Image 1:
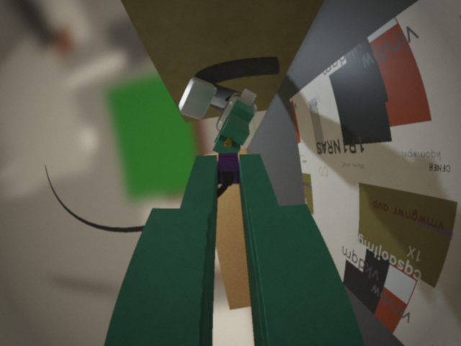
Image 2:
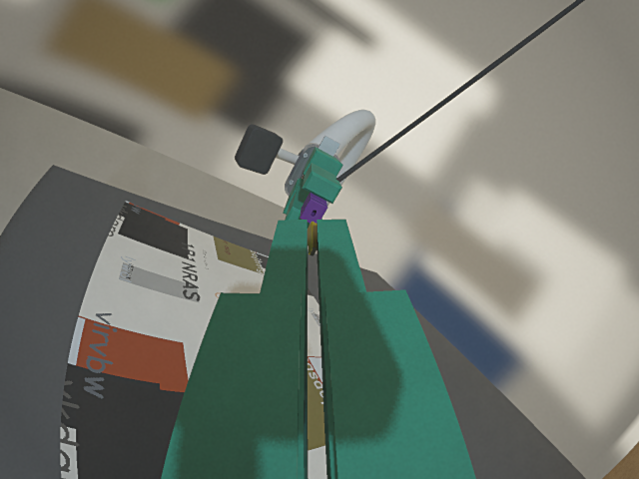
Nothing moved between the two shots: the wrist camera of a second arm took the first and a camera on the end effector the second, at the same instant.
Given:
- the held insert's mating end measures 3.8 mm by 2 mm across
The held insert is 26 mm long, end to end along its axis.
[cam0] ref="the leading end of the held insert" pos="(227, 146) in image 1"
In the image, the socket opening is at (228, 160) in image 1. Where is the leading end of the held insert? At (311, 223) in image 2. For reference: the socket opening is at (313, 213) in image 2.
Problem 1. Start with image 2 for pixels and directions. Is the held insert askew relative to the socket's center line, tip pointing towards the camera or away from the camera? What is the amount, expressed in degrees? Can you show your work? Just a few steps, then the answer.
Tip at (311, 223)
20 mm back along its center line: (312, 244)
If it were straight, that would be at (311, 238)
The difference has a component of 6.2 px away from the camera
At about 2.07 px/mm, that's 6.2 / 2.07 = 3.0 mm
Its tail end leans asin(3.0 / 20) = 9° that way, so its tip points towards the camera
Answer: towards, 9°

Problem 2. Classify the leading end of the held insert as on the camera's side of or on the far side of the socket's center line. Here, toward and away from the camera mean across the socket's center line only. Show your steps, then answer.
Image 2: tip at (311, 223), socket at (313, 213)
Image 1: tip at (227, 146), socket at (228, 160)
Let g be the gap along the axis, d the offset away from image 2's camera, and s the offset to the right in image 2
s ≈ -1.2 mm
In image 2 it looks 5.2 mm out along the axis: 0.3 g + 0.95 d + 0.01 s = 5.2
In image 1 it looks 11.5 mm out along the axis: 0.44 g - 0.44 d - 0.78 s = 11.5
Solving: g = 22.4 mm, d = -1.6 mm
Answer: camera's side

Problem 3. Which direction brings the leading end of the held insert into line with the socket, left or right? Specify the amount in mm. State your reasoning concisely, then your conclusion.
Tip at (311, 223), socket at (313, 213)
Gap along the axis ≈ 22.4 mm
Pushed straight in, it lands at (311, 210)
Its miss has a component of 2.1 px left
Scale that way ≈ 1.68 px/mm
Offset = 2.1 / 1.68 = 1.2 mm
Answer: right, 1.2 mm

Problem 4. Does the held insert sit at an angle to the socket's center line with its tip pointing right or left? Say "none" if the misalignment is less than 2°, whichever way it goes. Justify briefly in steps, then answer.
Tip at (311, 223)
20 mm back along its center line: (312, 244)
If it were straight, that would be at (311, 238)
The difference has a component of 0.5 px right
At about 2.26 px/mm, that's 0.5 / 2.26 = 0.2 mm
Its tail end leans asin(0.2 / 20) = 1° that way, so its tip points left
Answer: none

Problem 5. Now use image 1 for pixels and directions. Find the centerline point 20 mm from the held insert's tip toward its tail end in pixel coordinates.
(229, 139)

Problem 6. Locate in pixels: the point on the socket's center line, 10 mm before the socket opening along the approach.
(228, 154)

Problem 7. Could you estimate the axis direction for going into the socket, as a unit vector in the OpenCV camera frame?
[0.02, 0.50, -0.86]

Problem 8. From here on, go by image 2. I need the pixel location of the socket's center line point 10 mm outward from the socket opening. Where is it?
(313, 218)

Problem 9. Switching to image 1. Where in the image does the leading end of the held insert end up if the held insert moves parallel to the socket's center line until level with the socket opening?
(227, 158)

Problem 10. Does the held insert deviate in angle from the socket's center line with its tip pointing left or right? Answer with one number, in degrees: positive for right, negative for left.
-7

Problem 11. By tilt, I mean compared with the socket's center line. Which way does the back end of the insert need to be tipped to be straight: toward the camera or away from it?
The back end needs to be tipped toward the camera.
